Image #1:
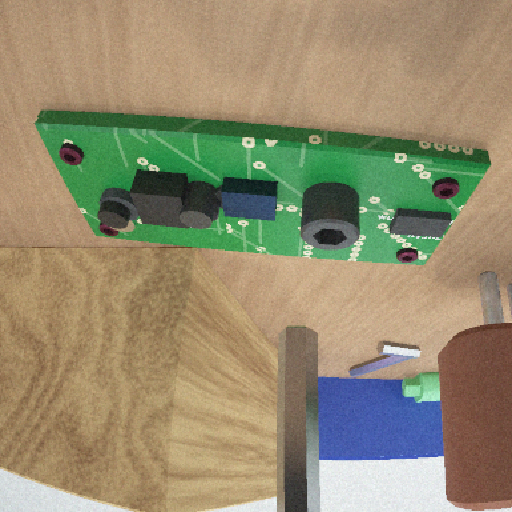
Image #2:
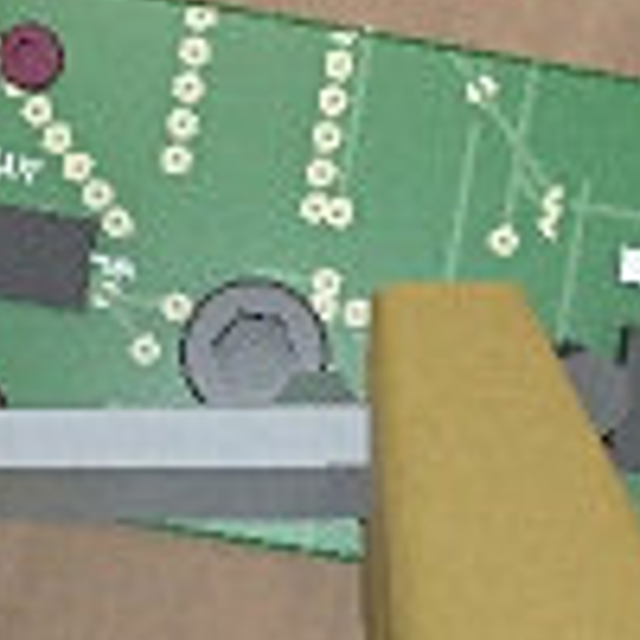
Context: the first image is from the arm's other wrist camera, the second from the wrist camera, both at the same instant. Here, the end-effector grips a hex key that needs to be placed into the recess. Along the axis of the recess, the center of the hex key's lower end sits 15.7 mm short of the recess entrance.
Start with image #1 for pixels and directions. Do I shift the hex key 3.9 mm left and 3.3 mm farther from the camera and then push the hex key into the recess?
Not yet. That move goes the wrong way. Tilt the hex key's back end 4 deg farther from the camera, pivoting on its leading end. Turn it 10 deg clockwise, as seen from its back end. Shift the hex key 3.9 mm right and 3.3 mm farther from the camera. Then slide it straight in.
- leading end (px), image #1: (298, 331)
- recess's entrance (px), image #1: (329, 237)
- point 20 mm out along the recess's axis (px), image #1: (327, 371)
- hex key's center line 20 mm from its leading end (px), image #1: (298, 492)
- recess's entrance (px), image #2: (254, 352)
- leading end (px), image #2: (318, 409)
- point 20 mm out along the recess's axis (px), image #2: (251, 337)
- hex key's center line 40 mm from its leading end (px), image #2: (303, 462)
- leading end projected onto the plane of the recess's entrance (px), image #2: (313, 413)
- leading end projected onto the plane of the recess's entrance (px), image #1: (303, 224)
